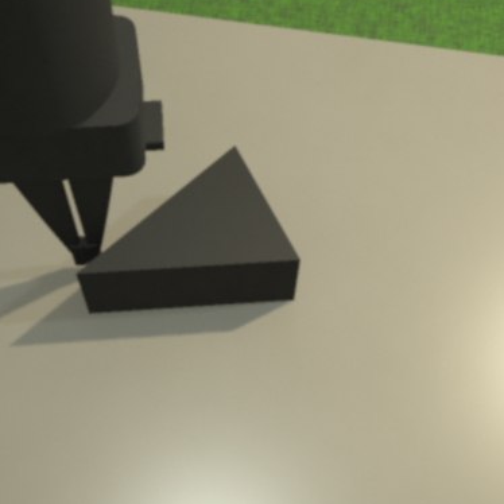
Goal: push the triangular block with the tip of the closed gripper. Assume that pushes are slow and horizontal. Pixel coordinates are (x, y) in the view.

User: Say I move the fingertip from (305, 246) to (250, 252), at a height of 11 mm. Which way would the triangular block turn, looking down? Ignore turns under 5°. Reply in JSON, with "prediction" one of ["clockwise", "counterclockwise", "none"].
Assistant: {"prediction": "none"}
